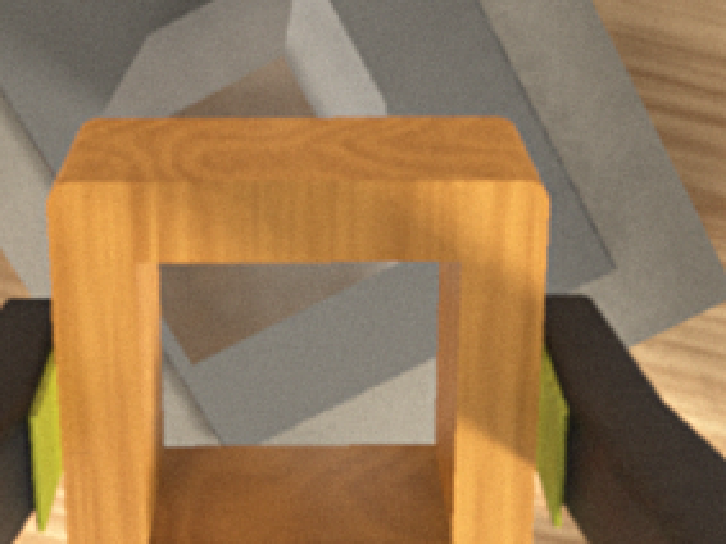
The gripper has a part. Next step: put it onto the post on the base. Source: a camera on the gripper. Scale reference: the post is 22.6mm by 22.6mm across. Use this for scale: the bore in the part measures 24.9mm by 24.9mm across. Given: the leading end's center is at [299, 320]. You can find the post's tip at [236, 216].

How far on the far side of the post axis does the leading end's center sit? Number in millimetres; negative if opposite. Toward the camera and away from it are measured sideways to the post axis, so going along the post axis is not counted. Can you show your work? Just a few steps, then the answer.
Leading end at [299, 320], post at [236, 216]
Gap along the axis ≈ 8.8 mm
Pushed straight on, it lands at [302, 285]
Its miss has a component of 59.6 px away from the camera
Scale that way ≈ 9.96 px/mm
Offset = 59.6 / 9.96 = 6.0 mm
=> +6.0
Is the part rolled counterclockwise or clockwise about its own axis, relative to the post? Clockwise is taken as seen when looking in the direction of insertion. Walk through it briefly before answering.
Across its leading end, its midline runs from [87, 322] to [509, 319]
Matched to the post, that would run from [117, 413] to [487, 224]
So it's rolled about 29° clockwise
=> Clockwise
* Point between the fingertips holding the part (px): [299, 347]
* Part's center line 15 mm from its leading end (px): [299, 392]
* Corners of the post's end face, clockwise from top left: [70, 169], [282, 55], [398, 262], [192, 365]
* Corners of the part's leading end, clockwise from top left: [76, 117], [518, 115], [501, 505], [97, 509]
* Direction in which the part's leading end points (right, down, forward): [-0.03, -0.33, 0.94]
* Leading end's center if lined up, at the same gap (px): [229, 247]
